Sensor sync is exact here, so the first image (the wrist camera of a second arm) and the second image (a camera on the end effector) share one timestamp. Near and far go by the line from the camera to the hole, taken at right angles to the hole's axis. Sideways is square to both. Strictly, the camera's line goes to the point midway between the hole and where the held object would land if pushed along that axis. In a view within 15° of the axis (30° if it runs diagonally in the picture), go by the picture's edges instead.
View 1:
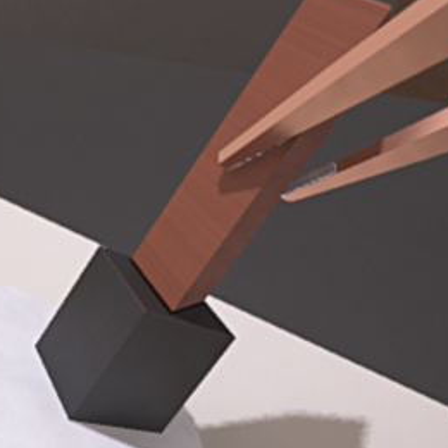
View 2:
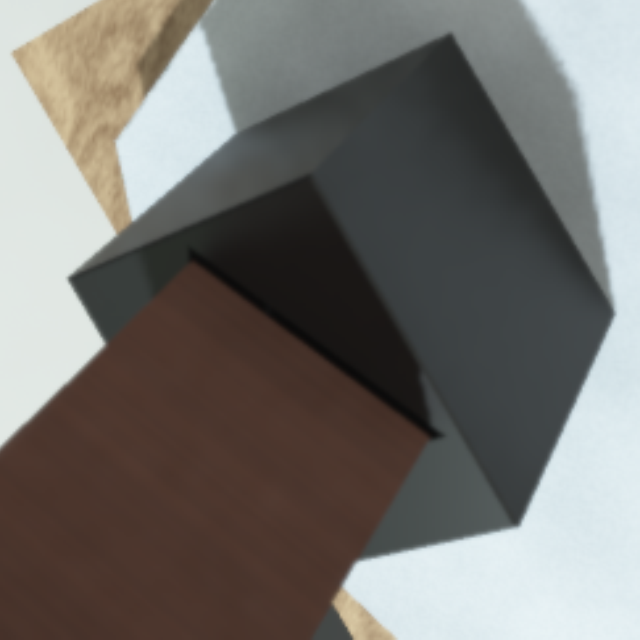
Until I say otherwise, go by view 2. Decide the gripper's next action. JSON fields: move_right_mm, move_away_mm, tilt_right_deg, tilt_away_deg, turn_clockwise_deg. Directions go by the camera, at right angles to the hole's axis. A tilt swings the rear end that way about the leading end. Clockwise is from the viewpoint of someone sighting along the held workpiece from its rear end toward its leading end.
{"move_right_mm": -0.1, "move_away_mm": 0.4, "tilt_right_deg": 0, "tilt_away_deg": 0, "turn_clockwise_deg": 0}
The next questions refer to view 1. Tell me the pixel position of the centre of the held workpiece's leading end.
[168, 291]
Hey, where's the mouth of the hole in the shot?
[167, 290]
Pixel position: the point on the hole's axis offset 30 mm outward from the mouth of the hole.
[212, 227]
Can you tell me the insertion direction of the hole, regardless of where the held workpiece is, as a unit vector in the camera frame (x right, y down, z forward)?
[-0.51, 0.79, 0.34]
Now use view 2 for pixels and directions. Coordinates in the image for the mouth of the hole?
[275, 395]
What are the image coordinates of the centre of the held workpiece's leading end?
[277, 394]
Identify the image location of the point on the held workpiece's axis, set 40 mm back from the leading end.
[114, 602]
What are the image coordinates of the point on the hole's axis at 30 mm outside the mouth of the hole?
[160, 542]
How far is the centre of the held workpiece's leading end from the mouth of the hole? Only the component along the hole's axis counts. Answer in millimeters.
0.2 mm
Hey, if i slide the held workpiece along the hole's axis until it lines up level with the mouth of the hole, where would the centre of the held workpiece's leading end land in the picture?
[278, 393]
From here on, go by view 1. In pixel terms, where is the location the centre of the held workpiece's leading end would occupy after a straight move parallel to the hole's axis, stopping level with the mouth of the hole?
[168, 291]
